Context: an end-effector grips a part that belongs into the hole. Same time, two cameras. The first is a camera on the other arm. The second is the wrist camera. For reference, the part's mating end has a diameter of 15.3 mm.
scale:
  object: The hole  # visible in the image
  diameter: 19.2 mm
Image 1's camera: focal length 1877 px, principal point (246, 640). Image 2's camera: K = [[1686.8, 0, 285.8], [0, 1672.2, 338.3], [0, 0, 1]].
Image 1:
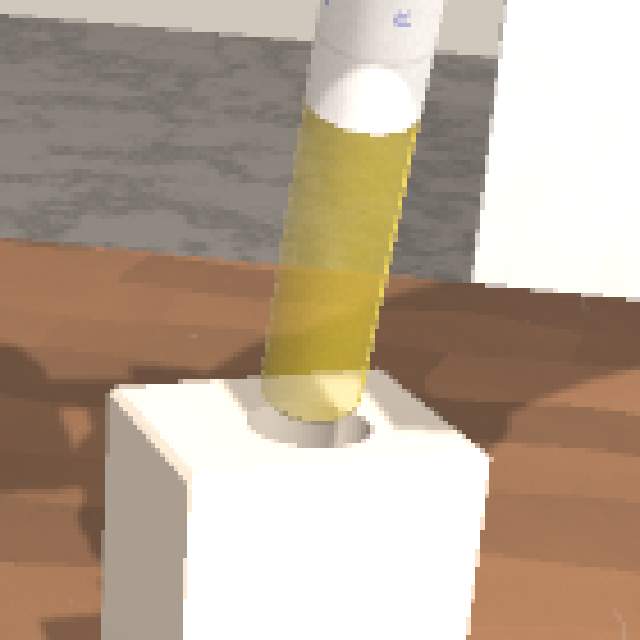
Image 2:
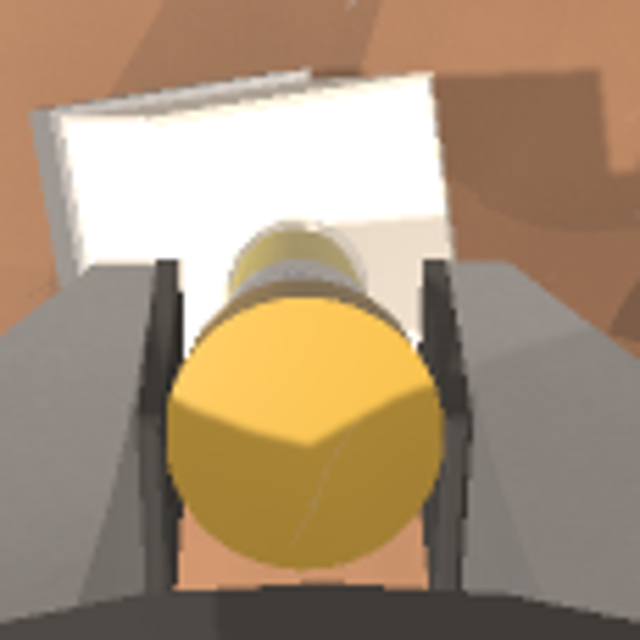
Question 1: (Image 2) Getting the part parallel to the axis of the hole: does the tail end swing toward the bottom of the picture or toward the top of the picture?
Up

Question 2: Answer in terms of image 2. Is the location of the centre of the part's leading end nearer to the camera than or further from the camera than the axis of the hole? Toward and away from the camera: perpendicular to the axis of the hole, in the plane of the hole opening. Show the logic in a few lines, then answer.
Image 2: tip at (295, 289), hole at (298, 292)
Image 1: tip at (309, 393), hole at (309, 424)
Let g be the gap along the axis, d the offset away from image 2's camera, and s the offset downward in image 2
s ≈ -0.2 mm
In image 2 it looks -0.3 mm out along the axis: 0.33 g + 0.94 d = -0.3
In image 1 it looks 4.6 mm out along the axis: 0.94 g + 0.35 d - 0.02 s = 4.6
Solving: g = 5.8 mm, d = -2.3 mm
Answer: Nearer

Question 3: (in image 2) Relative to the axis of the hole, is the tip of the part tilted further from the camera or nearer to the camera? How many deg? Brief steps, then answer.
Tip at (295, 289)
50 mm back along its center line: (298, 342)
If it were straight, that would be at (462, 340)
The difference has a component of 145.5 px nearer to the camera
At about 9.77 px/mm, that's 145.5 / 9.77 = 14.9 mm
Its tail end leans asin(14.9 / 50) = 17° that way, so its tip points further from the camera
Answer: Further, 17 degrees
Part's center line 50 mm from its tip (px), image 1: (365, 90)
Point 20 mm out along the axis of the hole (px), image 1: (320, 296)
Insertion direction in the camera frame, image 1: [-0.06, 0.89, 0.46]
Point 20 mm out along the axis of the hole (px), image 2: (353, 309)
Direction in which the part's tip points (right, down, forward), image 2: [0.00, -0.13, 0.99]
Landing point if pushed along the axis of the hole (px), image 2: (281, 285)
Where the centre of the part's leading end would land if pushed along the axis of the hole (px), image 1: (306, 430)

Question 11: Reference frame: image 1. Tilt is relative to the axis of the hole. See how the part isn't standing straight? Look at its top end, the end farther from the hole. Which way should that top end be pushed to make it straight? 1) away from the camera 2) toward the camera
1

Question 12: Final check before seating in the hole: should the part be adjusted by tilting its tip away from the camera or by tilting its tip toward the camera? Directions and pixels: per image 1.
It should be adjusted by tilting its tip 18° toward the camera.
